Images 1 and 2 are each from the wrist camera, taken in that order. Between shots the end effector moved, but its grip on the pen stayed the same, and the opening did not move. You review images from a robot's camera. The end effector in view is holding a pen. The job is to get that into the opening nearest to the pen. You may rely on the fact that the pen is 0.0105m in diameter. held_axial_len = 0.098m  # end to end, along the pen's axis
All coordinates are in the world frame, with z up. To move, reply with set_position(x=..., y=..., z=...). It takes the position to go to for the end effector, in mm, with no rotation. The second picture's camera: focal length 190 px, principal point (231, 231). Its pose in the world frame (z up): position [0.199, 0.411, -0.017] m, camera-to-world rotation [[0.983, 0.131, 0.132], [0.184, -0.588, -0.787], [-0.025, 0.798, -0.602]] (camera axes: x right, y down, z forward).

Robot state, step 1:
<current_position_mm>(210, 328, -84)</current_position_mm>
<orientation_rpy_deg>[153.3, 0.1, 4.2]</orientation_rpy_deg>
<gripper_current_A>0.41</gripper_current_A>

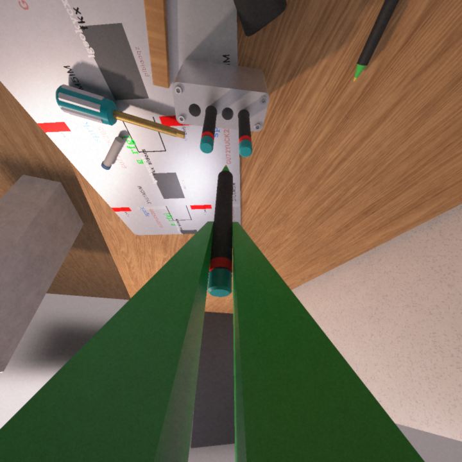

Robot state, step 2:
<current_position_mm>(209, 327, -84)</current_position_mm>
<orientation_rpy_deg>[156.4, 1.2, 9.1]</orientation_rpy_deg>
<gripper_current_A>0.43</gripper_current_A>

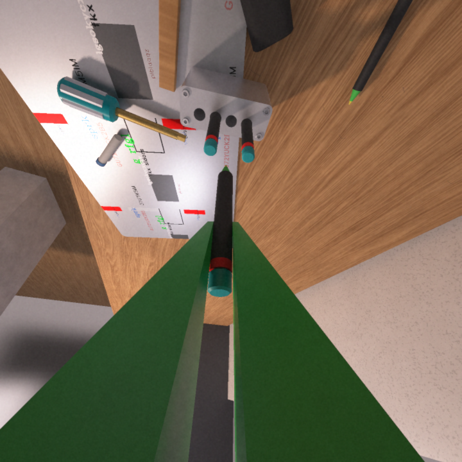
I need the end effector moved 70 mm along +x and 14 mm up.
set_position(x=279, y=327, z=-70)
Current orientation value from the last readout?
[156.4, 1.2, 9.1]
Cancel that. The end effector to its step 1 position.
set_position(x=210, y=328, z=-84)
